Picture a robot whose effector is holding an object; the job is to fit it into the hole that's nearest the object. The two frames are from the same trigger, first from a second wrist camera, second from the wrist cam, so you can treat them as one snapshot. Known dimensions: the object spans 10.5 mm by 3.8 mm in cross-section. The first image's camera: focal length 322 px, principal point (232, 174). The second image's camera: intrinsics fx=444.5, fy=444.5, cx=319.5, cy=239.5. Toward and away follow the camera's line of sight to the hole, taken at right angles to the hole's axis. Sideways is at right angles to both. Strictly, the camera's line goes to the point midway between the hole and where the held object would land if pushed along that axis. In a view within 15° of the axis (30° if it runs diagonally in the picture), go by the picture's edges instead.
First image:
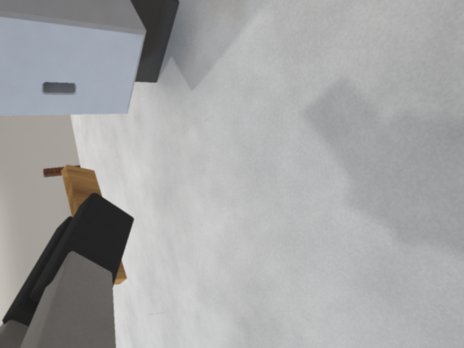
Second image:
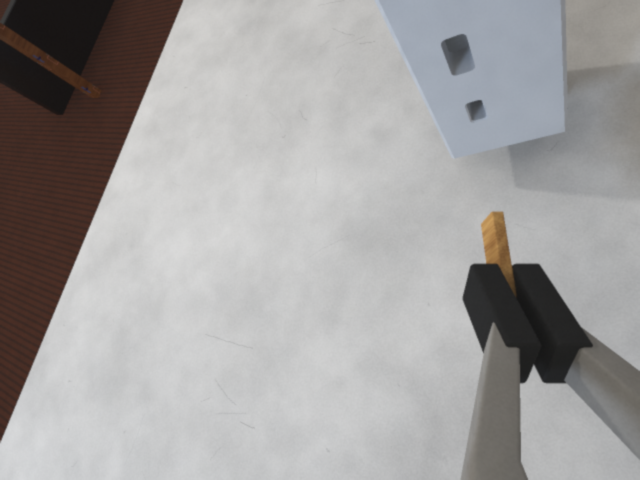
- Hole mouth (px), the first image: (60, 88)
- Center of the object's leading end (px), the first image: (78, 171)
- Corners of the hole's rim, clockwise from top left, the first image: (43, 82), (76, 84), (75, 94), (43, 93)
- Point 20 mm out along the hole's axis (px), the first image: (70, 123)
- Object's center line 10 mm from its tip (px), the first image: (84, 194)
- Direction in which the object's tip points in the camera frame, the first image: [-0.43, -0.78, 0.45]
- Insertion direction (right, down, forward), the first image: [-0.43, -0.78, 0.45]
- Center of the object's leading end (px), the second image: (491, 218)
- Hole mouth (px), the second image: (476, 111)
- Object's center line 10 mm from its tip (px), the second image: (496, 247)
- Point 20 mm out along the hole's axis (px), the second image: (484, 159)
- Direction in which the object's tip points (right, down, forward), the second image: [0.00, -0.94, 0.35]
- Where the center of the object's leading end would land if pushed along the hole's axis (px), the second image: (475, 109)
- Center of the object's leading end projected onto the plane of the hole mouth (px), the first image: (55, 88)
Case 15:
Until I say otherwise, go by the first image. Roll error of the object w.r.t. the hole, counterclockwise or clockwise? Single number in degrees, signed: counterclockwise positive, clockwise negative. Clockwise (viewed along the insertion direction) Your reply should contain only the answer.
-28
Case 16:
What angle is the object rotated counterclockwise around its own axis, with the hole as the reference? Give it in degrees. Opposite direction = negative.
-28
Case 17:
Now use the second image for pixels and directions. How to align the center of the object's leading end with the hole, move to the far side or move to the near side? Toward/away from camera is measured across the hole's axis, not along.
Far side
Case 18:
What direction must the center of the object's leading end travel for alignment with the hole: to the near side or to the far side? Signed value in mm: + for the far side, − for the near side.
2
